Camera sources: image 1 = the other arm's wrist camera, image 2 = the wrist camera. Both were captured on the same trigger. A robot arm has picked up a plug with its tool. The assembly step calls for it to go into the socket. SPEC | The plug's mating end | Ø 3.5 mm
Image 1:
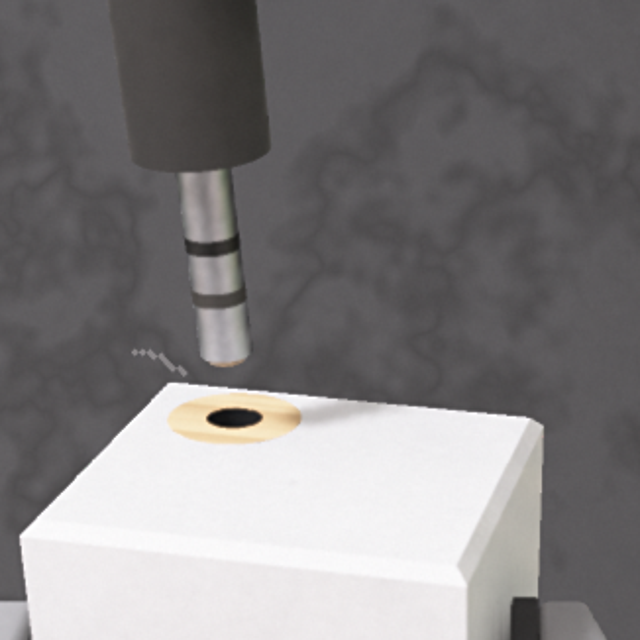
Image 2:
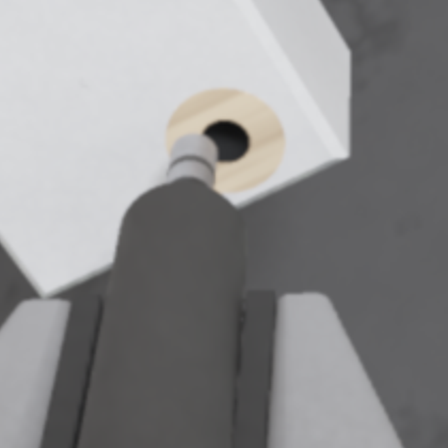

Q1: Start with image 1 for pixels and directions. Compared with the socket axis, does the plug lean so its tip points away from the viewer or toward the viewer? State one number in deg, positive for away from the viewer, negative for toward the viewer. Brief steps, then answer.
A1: If it were straight, the plug would be seen about 69° from end-on
It's seen about 68° from end-on
Its rear end leans 69 - 68 = 1° toward the viewer, so its tip points away from the viewer
Final answer: 1

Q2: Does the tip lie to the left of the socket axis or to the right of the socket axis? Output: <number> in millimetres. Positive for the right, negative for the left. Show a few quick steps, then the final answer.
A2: Tip at [227, 359], socket at [234, 418]
Gap along the axis ≈ 5.4 mm
Pushed straight in, it lands at [231, 434]
Its miss has a component of 3.9 px to the left
Scale that way ≈ 14.66 px/mm
Offset = 3.9 / 14.66 = 0.3 mm
Final answer: -0.3

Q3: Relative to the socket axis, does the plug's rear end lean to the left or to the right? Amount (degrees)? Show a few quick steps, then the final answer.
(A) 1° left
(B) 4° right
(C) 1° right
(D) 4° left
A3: Tip at [227, 359]
20 mm back along its center line: [188, 52]
If it were straight, that would be at [209, 49]
The difference has a component of 21.6 px to the left
At about 16.55 px/mm, that's 21.6 / 16.55 = 1.3 mm
Its rear end leans asin(1.3 / 20) = 4° that way, so its tip points to the right
Final answer: D

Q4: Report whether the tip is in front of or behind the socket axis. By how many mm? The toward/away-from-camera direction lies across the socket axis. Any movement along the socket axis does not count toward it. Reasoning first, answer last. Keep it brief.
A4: Image 1: tip at [227, 359], socket at [234, 418]
Image 2: tip at [194, 151], socket at [225, 141]
Let g be the gap along the axis, d the offset away from image 1's camera, and s the offset to the right in image 1
s ≈ -0.3 mm
In image 1 it looks 3.9 mm out along the axis: 0.93 g + 0.38 d = 3.9
In image 2 it looks -2.2 mm across the axis (right is positive): 0.83 d - 0.56 s = -2.2
Solving: g = 5.4 mm, d = -2.9 mm
Final answer: In front, 2.9 mm

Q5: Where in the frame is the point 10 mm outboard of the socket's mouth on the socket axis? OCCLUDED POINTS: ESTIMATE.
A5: [226, 278]

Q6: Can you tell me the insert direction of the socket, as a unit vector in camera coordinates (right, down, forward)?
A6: [-0.02, 0.86, 0.52]

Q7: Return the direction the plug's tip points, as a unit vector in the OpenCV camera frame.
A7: [0.03, 0.83, 0.55]

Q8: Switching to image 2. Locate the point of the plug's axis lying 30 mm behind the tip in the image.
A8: [167, 359]

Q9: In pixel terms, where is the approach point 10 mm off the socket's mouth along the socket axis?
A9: [217, 207]

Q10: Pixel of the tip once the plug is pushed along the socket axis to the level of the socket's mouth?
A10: [199, 117]
